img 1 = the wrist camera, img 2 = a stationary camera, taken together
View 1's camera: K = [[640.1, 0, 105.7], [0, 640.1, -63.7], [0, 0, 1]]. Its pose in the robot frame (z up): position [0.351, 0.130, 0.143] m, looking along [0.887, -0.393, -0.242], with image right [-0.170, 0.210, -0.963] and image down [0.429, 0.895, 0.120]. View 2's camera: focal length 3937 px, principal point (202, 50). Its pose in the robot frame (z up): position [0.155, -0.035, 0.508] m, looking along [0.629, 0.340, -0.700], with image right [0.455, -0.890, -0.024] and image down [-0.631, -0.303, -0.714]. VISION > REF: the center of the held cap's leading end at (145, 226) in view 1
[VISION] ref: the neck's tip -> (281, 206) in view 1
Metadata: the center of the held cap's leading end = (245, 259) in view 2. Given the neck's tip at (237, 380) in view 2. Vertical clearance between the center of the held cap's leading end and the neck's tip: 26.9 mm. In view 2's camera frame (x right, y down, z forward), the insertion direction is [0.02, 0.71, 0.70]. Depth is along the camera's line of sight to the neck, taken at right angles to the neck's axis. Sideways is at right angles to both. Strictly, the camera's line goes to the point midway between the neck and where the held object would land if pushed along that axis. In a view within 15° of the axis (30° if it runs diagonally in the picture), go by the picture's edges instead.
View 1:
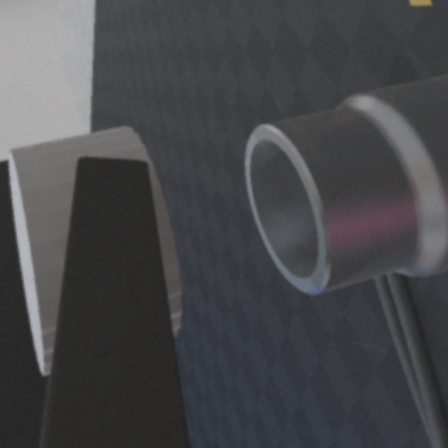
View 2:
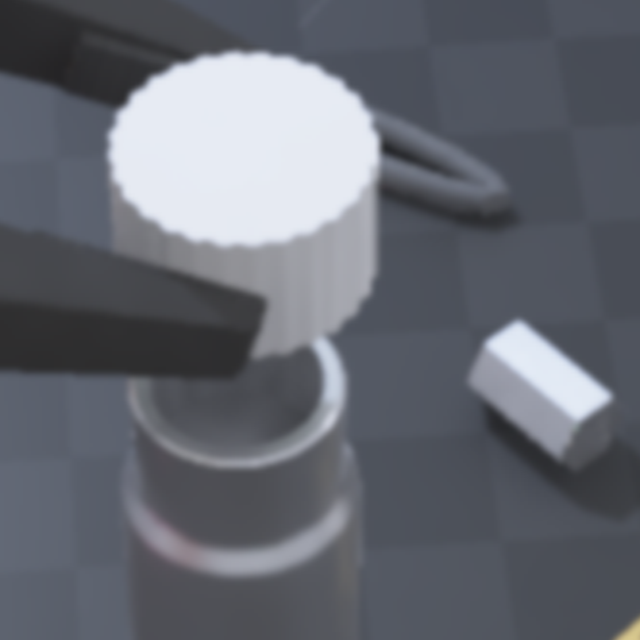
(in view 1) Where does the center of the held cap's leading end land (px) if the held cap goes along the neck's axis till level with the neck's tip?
(279, 193)
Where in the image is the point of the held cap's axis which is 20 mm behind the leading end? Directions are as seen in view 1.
(35, 252)
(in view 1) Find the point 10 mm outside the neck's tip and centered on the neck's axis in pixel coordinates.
(233, 218)
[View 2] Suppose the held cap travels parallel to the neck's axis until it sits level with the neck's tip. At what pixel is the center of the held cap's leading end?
(248, 389)
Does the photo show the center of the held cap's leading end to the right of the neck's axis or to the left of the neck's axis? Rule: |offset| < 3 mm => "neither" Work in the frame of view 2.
neither
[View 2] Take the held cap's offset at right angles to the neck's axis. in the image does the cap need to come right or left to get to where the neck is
left
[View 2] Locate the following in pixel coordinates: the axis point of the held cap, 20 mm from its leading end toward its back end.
(243, 157)
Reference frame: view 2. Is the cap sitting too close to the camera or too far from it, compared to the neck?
Too close
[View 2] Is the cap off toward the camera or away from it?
toward
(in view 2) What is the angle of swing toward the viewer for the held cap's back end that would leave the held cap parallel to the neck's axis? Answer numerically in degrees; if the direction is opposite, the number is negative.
0
